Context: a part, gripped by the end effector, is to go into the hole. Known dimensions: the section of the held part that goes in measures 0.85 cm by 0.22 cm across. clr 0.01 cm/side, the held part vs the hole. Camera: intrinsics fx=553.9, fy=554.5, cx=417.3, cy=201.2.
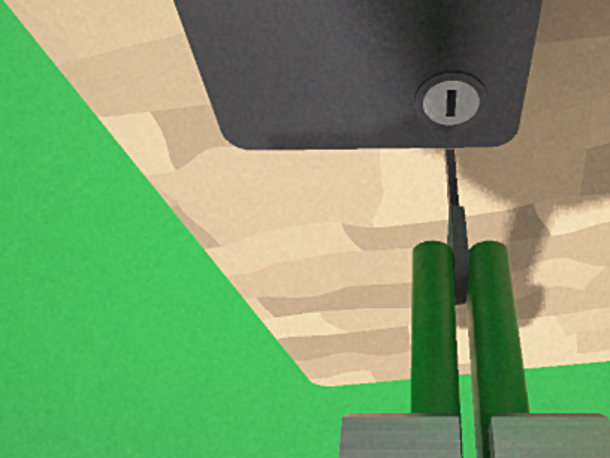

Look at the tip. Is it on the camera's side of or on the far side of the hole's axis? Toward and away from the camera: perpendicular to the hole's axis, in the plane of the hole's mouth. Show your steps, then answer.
Tip at x=448, y=152, hole at x=451, y=103
Gap along the axis ≈ 3.1 mm
Pushed straight in, it lands at x=448, y=144
Its miss has a component of 40.4 px away from the camera
Scale that way ≈ 2.81 px/mm
Offset = 40.4 / 2.81 = 14.4 mm
Final answer: Far side
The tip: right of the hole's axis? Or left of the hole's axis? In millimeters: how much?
1.7 mm left
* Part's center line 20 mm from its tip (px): x=453, y=208
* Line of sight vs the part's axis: 45 degrees
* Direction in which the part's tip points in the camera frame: [-0.02, -0.76, 0.65]
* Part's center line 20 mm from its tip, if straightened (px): x=453, y=208
